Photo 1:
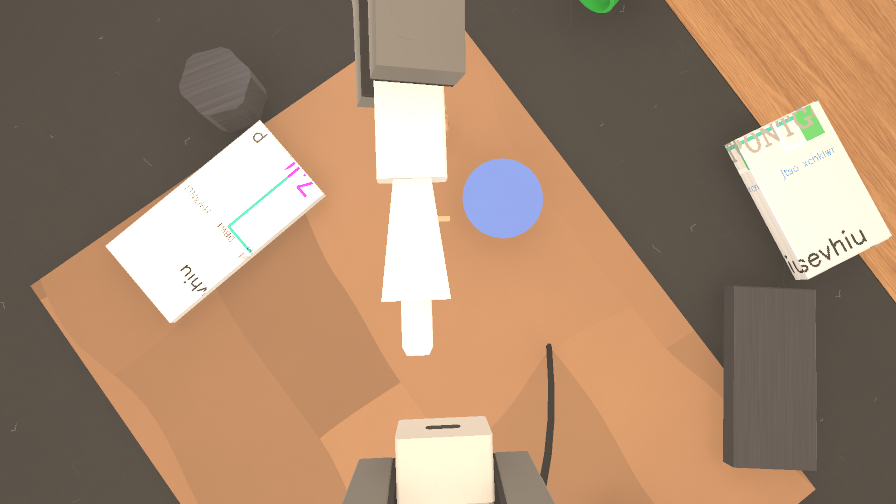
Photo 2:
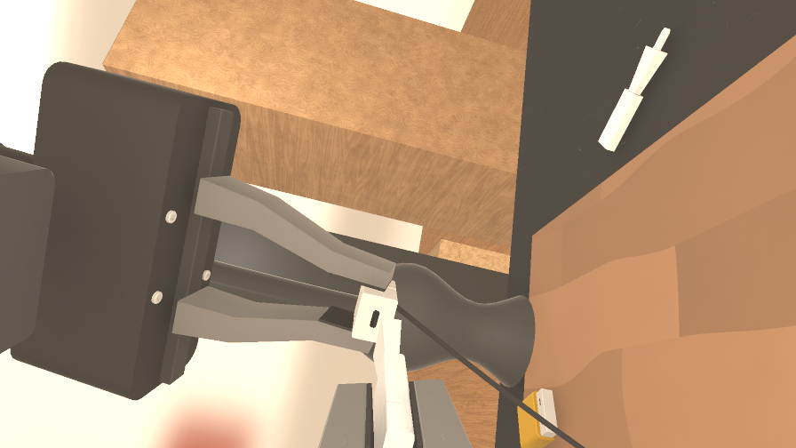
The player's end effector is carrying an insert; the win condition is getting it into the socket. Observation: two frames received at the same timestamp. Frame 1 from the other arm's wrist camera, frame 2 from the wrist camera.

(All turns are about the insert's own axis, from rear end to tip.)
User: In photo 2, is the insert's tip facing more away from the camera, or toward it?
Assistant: Away
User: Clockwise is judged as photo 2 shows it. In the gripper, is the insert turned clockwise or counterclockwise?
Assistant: Clockwise
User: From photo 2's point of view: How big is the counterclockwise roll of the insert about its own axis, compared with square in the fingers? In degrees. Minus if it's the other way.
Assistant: -14.0
